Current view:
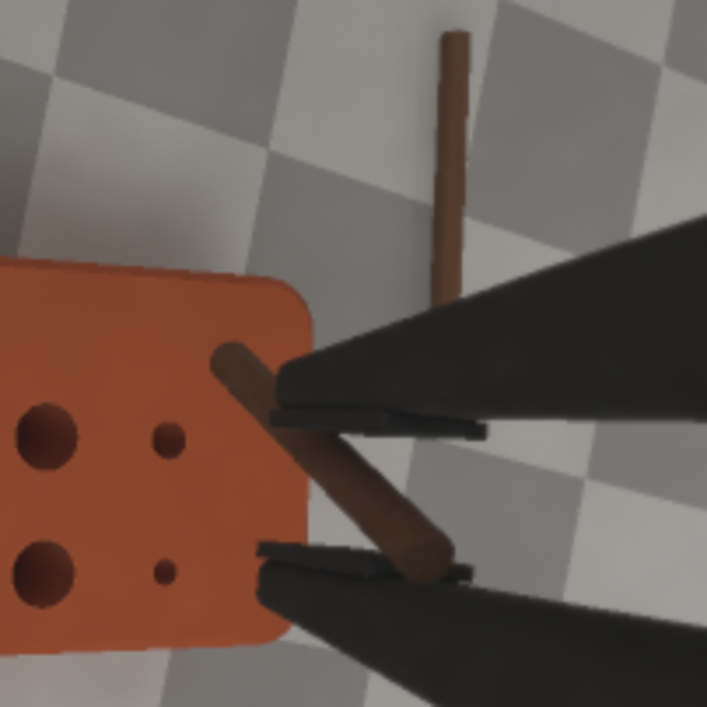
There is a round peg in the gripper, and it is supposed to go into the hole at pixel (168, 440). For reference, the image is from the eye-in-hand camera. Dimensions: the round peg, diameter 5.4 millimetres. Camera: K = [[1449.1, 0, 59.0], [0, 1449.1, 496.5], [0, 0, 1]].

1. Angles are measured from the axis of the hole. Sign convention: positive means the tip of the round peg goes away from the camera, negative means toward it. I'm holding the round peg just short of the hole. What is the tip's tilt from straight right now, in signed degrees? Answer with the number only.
9.1

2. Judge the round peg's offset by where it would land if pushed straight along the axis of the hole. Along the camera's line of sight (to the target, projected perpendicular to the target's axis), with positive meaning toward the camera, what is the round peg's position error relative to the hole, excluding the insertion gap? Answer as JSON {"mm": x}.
{"mm": 6.3}

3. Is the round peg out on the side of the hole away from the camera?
No

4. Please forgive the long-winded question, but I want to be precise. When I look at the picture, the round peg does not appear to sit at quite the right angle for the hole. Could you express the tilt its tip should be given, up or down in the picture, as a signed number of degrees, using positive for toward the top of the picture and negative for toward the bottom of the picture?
-21.8°

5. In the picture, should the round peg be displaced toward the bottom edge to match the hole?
Yes

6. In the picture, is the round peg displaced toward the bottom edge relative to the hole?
No
